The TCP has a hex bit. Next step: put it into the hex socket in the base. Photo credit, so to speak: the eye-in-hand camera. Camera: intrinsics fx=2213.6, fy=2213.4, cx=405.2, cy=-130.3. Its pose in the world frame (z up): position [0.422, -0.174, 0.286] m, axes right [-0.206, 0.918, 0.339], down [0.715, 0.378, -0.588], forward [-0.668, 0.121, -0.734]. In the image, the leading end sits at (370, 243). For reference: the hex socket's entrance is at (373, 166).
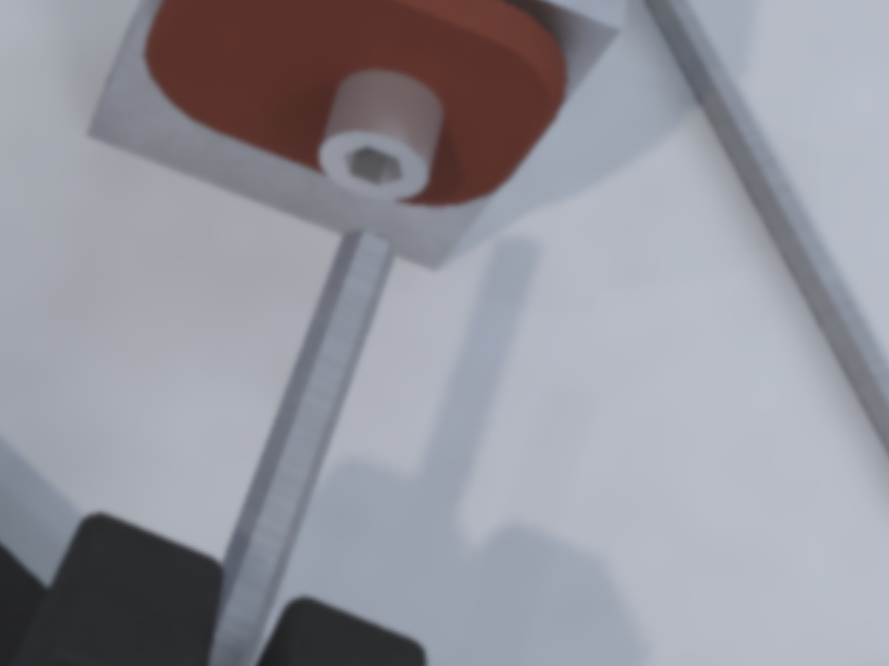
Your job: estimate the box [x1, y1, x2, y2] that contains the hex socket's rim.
[344, 147, 402, 184]
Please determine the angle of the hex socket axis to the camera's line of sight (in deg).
56
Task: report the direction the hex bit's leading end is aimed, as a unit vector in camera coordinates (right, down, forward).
[0.29, -0.72, 0.64]
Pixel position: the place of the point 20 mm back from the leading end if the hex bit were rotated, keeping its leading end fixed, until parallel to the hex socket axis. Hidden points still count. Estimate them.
(302, 501)
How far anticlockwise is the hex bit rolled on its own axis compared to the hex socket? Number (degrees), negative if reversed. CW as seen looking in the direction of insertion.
0
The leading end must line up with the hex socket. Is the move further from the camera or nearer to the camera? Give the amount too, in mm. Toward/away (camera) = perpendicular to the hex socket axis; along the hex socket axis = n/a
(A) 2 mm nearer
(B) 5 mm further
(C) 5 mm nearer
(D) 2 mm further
B
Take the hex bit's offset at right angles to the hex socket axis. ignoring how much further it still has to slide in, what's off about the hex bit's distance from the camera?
it's too close
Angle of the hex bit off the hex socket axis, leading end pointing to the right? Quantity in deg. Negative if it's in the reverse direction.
4
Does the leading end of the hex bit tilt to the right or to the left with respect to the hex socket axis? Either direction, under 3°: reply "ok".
Right
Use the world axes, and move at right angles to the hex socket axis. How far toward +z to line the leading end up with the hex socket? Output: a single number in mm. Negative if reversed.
-5
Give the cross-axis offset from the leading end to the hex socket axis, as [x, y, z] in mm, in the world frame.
[0.0, -0.2, -5.2]
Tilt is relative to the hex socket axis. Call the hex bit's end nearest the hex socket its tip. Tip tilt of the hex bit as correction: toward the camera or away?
As correction, the tip should be tilted 2° away from the camera.
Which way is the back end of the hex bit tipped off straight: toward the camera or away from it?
The back end is tipped away from the camera.
